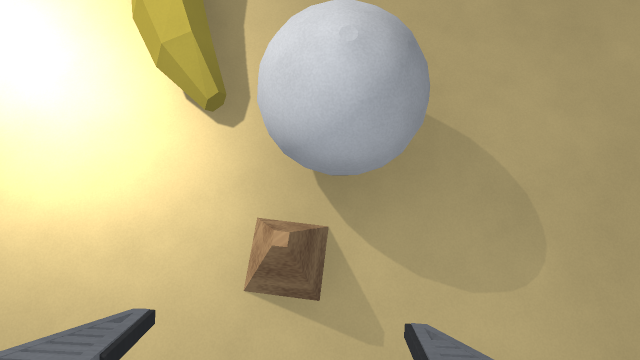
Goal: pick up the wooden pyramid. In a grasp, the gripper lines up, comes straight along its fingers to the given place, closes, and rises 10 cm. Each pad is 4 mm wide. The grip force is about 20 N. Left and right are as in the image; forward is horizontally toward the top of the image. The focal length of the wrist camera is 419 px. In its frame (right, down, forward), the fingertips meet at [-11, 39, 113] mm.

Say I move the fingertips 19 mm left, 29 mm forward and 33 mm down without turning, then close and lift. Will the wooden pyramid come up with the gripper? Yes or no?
Yes

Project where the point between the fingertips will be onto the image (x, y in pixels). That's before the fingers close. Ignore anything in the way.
[237, 243]

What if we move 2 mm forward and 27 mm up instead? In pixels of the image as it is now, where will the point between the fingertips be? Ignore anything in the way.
[269, 308]
